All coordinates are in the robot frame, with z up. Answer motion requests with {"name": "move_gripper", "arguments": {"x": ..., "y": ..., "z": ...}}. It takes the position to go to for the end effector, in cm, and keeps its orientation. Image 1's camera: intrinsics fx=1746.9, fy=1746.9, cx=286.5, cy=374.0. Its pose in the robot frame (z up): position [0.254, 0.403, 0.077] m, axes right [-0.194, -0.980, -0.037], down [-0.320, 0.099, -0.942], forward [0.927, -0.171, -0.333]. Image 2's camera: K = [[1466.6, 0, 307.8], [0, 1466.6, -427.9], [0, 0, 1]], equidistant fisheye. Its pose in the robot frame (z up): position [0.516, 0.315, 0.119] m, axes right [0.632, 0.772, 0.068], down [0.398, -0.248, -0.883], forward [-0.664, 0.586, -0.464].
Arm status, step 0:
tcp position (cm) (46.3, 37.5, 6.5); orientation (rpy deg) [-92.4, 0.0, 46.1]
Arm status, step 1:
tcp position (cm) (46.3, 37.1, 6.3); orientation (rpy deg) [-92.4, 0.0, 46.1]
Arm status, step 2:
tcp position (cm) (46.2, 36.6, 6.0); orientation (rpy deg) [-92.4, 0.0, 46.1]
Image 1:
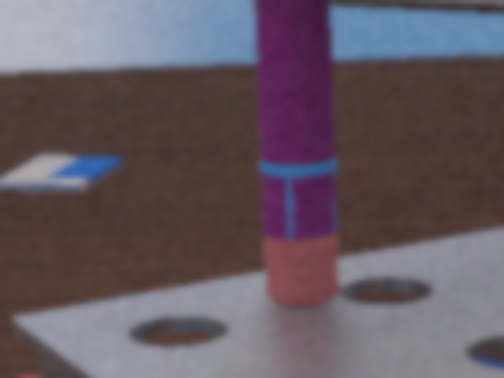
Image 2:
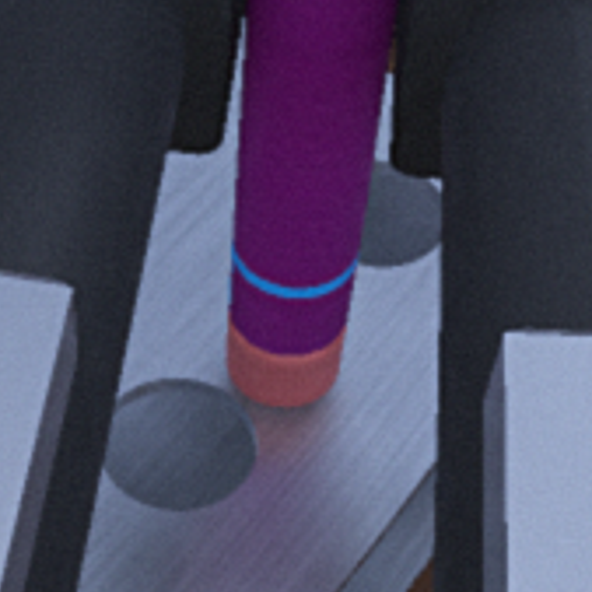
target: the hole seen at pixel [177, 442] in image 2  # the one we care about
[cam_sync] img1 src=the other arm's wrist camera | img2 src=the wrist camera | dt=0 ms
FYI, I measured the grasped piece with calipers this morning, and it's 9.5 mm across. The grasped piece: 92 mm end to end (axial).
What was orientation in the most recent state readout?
[-92.4, 0.0, 46.1]
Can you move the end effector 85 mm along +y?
{"name": "move_gripper", "arguments": {"x": 46.2, "y": 45.1, "z": 6.0}}
